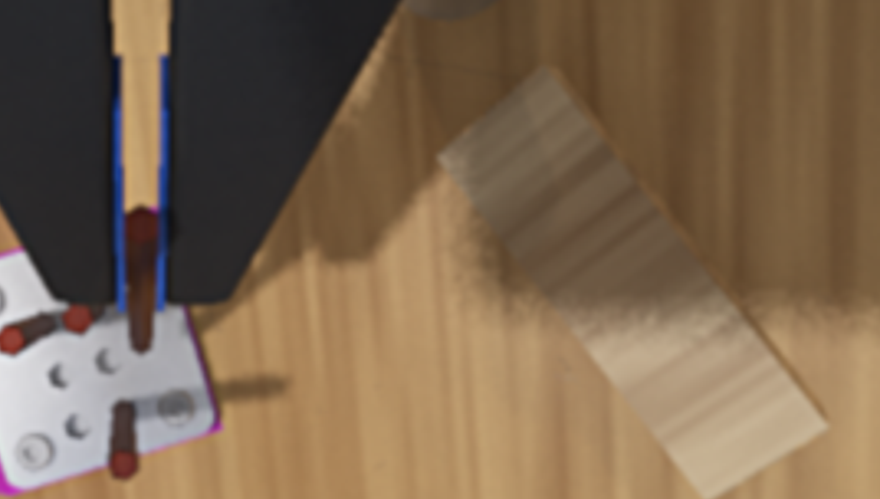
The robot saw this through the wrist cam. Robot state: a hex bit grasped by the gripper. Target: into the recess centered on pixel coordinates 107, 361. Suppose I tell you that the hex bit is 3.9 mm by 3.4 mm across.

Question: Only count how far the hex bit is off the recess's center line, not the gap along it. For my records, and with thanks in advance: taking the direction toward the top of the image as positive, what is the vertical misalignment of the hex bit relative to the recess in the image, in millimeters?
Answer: +3.8 mm

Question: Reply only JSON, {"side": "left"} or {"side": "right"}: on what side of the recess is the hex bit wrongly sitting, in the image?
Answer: {"side": "right"}

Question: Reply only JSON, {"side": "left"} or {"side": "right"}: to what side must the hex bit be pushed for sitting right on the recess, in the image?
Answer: {"side": "left"}

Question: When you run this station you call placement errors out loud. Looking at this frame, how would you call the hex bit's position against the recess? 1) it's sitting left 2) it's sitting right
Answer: 2

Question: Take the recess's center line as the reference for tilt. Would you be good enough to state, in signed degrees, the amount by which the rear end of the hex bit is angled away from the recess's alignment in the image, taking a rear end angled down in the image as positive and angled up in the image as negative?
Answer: -11.3°
